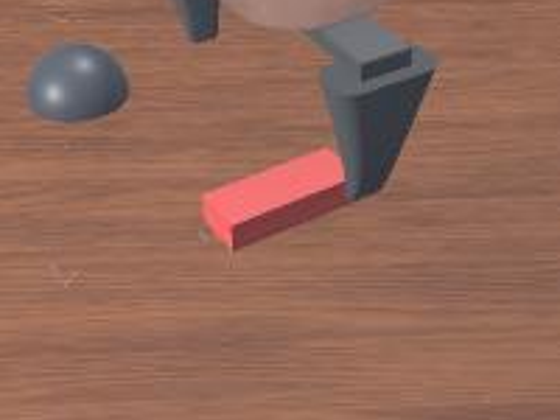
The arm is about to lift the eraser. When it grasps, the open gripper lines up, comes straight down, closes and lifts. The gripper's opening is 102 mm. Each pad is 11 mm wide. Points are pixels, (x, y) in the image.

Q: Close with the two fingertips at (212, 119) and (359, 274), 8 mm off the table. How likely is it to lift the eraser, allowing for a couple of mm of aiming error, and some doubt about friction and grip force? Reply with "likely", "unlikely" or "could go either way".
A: could go either way
